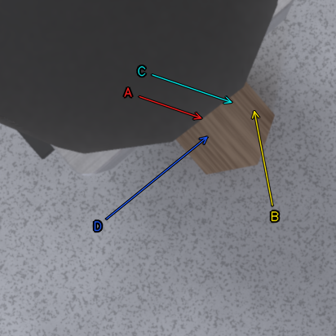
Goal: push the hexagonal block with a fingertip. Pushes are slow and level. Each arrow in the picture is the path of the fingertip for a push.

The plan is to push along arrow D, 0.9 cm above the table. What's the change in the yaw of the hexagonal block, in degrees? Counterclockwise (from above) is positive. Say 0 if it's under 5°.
0
